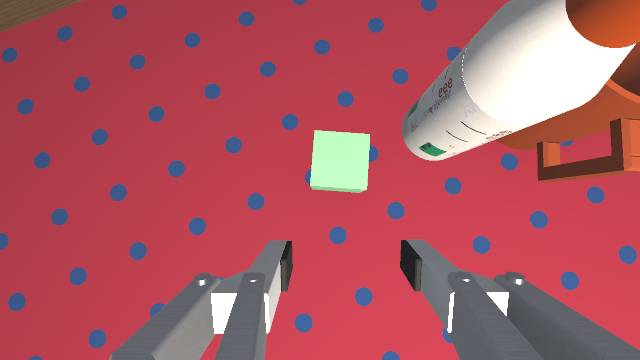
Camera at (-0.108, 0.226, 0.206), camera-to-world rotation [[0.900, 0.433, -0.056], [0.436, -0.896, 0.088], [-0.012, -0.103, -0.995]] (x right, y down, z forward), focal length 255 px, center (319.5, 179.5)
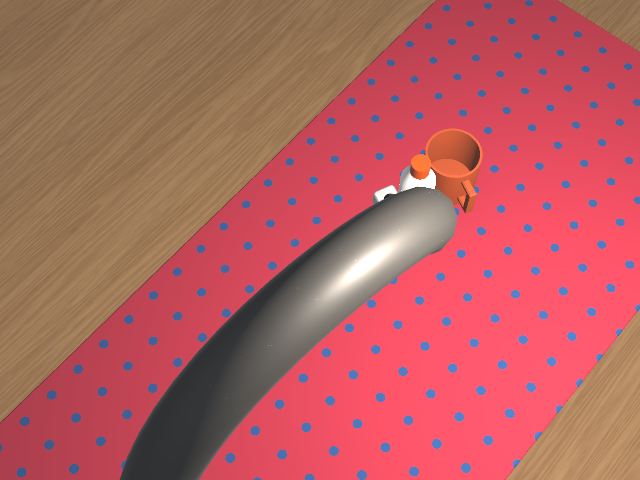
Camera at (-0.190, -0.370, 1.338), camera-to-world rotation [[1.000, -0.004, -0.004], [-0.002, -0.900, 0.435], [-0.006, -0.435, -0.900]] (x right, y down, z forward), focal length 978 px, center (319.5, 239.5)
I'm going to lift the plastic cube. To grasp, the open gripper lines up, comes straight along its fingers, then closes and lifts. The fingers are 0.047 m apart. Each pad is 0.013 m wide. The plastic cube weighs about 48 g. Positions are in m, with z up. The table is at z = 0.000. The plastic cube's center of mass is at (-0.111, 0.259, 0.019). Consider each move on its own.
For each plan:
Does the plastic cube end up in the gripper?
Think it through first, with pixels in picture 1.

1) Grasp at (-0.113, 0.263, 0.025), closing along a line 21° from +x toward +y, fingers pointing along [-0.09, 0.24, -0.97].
Open fingertips: (306, 153) and (372, 159)
Their height above the table: 0.025 m
Way in: clear.
The fingers overlap it by 0.015 m from their tips.
Width at the pads: 0.037 m
Once gripped, the pads press on it head-on.
Weight: about 48 g
Center of mass: (338, 164)
The pads can hold that.
Answer: Yes

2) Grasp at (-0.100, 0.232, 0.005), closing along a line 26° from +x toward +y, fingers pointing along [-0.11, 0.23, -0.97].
Open fingertips: (305, 203) and (365, 203)
Their height above the table: 0.005 m
Way in: clear.
Between the pads: nothing. They close 0.002 m to the side of it.
Answer: No

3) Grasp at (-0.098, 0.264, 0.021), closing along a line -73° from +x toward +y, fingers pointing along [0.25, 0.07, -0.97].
Open fingertips: (352, 196) and (362, 134)
Their height above the table: 0.021 m
Way in: clear.
The fingers overlap it by 0.019 m from their tips.
Width at the pads: 0.038 m
Once gripped, the pads press on it head-on.
Weight: about 48 g
Center of mass: (338, 164)
The pads can hold that.
Answer: Yes
